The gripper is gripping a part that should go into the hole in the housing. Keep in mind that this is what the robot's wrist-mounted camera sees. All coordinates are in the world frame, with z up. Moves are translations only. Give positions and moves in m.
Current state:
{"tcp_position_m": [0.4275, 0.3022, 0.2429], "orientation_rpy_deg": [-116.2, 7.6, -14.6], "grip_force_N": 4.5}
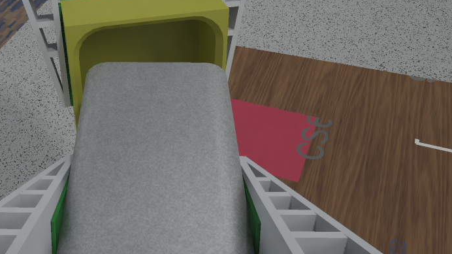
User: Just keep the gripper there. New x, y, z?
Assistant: [0.4275, 0.3022, 0.2429]
